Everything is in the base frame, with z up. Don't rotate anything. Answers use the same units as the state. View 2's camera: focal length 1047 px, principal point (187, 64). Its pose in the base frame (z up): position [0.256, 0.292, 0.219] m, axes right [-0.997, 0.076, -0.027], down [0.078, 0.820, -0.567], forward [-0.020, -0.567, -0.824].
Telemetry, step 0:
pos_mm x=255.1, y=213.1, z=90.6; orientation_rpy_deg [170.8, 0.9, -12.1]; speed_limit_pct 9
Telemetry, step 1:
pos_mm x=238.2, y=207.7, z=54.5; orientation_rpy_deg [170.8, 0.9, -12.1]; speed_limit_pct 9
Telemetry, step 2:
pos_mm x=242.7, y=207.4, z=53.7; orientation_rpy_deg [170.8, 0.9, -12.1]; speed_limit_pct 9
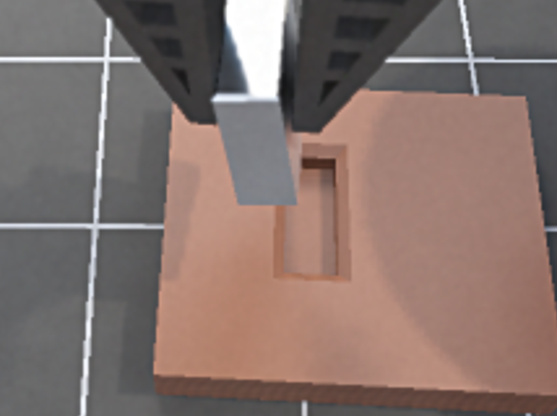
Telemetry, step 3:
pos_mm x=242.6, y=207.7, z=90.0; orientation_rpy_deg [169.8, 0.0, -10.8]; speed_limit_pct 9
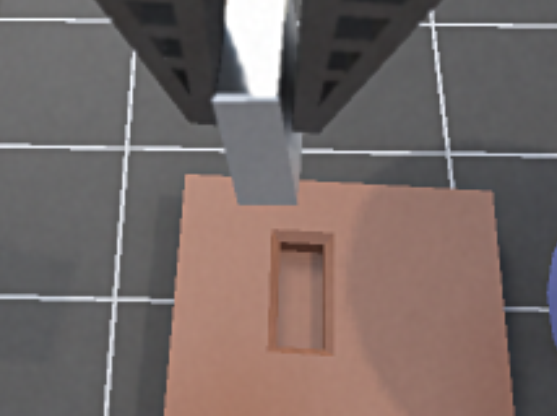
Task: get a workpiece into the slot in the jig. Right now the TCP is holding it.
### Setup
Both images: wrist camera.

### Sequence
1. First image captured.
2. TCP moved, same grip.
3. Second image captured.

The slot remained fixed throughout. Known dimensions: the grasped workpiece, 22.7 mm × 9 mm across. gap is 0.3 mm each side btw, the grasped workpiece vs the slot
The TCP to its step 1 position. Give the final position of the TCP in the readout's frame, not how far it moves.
x=238.2, y=207.7, z=54.5

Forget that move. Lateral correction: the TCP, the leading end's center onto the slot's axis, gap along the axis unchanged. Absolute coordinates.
x=233.7, y=205.6, z=90.0
